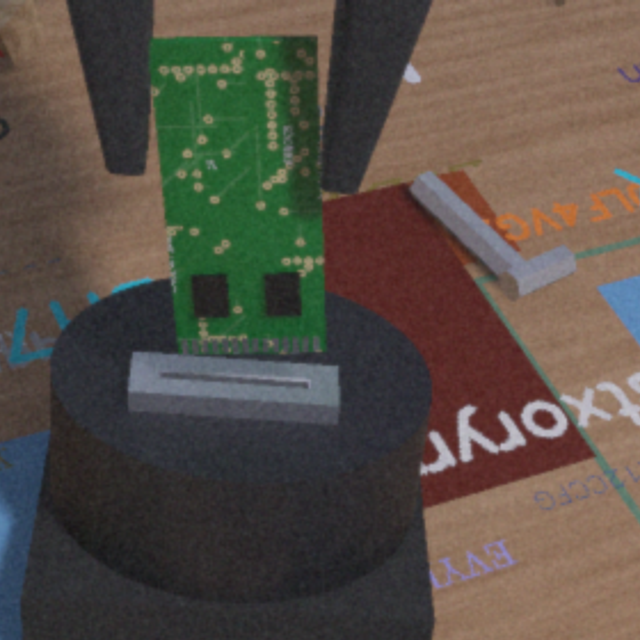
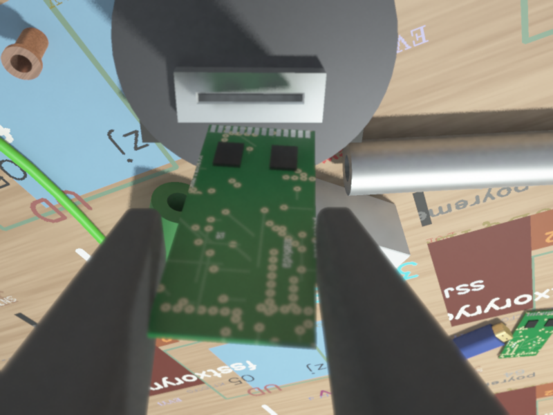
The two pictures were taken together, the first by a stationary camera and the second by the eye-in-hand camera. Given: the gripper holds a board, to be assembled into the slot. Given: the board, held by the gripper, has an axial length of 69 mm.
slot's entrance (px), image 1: (235,378)
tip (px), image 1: (252,351)
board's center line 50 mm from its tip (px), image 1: (238,134)
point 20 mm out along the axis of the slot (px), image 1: (241,294)
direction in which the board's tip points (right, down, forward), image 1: [0.00, 0.71, 0.71]
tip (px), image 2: (262,129)
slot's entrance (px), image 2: (250,98)
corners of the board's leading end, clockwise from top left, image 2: (209,124), (315,130), (314,135), (209,129)
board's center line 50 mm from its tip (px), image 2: (242,260)
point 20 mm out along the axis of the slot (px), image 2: (252,127)
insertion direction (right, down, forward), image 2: [-0.06, -0.55, 0.83]
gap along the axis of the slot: 10.1 mm
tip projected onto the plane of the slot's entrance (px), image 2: (260,115)
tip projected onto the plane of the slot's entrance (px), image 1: (249,393)
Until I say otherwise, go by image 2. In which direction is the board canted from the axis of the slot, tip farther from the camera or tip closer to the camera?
closer
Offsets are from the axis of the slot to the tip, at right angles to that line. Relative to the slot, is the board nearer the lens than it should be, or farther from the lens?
Farther
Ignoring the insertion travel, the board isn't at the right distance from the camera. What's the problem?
It's too far from the camera.
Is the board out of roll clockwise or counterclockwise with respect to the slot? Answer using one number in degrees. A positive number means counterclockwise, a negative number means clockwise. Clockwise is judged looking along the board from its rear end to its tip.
0
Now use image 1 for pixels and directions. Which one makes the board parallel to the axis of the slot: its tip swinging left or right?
left
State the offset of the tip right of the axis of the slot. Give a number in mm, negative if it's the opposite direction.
+3.1
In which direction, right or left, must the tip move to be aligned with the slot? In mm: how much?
left, 3.1 mm
